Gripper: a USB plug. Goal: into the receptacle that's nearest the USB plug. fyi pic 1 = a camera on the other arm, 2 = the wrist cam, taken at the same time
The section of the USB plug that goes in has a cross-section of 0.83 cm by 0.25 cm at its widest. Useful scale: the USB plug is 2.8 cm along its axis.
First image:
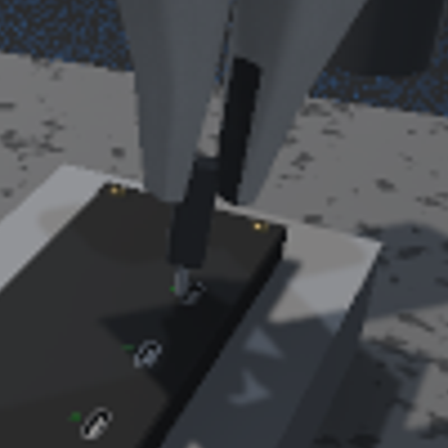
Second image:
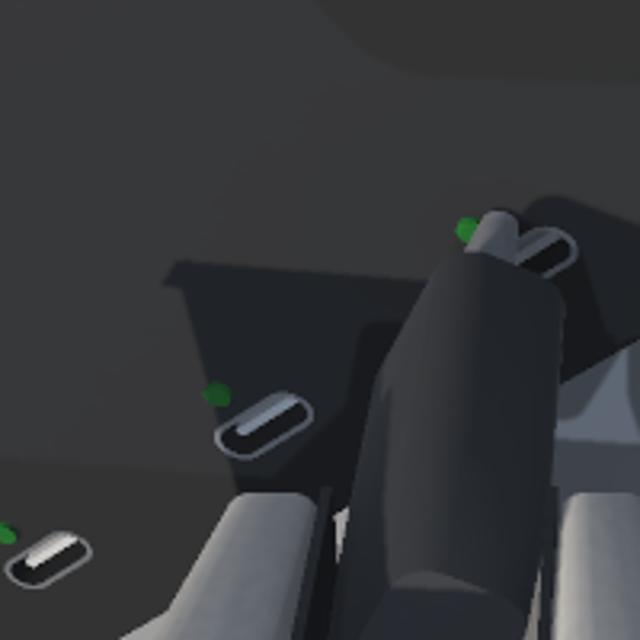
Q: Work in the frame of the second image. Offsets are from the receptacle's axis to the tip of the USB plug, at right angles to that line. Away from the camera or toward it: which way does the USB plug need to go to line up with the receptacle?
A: away
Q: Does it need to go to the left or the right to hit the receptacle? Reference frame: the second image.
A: right
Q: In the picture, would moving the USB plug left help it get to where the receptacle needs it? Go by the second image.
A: No
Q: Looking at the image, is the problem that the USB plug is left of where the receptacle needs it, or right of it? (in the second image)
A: It's left of it.
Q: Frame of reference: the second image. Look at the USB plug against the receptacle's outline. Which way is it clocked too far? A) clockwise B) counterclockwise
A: B
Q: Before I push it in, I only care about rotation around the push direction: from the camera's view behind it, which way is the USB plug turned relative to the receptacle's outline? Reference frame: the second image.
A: Counterclockwise
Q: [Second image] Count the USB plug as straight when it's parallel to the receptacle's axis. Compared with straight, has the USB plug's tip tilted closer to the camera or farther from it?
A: Farther from the camera.
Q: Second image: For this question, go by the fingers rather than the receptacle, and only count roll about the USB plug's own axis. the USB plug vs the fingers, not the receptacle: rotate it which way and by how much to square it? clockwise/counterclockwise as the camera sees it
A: counterclockwise, 25.9°
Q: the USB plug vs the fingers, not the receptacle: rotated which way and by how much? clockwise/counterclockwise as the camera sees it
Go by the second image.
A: clockwise, 25.9°
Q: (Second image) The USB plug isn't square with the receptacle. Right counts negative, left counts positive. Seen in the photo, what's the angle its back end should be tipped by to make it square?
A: 5.4°
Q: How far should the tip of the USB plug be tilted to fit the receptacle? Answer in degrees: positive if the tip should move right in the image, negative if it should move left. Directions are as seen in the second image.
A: +5.4°
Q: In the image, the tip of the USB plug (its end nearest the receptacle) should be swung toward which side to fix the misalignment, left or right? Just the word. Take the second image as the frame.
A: right
